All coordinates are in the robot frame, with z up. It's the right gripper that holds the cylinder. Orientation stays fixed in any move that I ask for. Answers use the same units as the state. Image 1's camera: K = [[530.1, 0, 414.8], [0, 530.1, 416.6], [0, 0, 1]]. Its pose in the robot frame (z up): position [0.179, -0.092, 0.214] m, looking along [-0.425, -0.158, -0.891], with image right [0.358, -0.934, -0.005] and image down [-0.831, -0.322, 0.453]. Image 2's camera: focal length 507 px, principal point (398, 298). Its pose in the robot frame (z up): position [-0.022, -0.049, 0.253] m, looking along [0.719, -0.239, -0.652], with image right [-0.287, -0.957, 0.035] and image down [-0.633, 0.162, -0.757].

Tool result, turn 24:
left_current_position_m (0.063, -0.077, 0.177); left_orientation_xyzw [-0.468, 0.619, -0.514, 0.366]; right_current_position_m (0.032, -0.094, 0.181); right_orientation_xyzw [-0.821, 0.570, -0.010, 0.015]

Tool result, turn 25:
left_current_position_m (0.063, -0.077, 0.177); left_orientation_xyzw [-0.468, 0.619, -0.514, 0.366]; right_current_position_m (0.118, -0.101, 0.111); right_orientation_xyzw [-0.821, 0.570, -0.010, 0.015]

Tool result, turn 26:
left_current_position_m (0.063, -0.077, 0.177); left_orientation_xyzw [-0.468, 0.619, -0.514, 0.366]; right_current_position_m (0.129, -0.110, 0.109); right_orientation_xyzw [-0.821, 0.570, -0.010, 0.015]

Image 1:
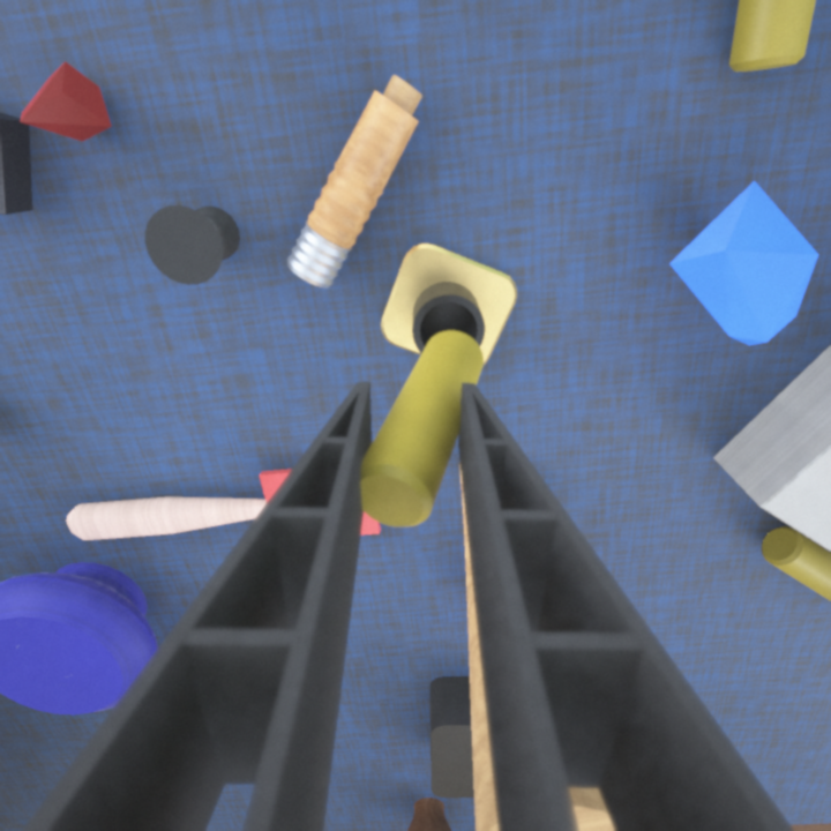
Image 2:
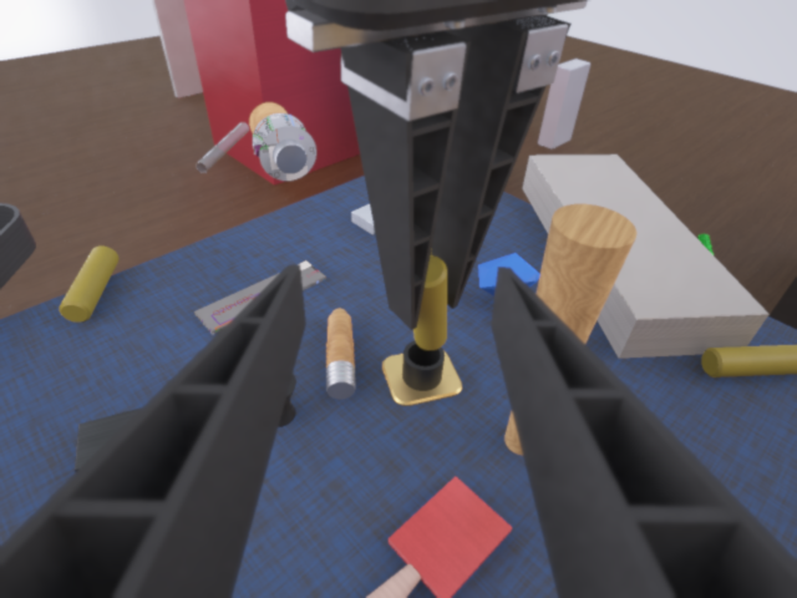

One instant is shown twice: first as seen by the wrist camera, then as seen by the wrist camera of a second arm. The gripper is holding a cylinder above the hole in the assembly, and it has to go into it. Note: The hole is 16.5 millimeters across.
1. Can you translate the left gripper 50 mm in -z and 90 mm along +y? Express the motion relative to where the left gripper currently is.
(0.000, 0.090, -0.050)
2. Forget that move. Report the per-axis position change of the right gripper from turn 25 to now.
(0.011, -0.009, -0.002)
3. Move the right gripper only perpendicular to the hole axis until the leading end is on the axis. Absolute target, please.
(0.131, -0.108, 0.109)
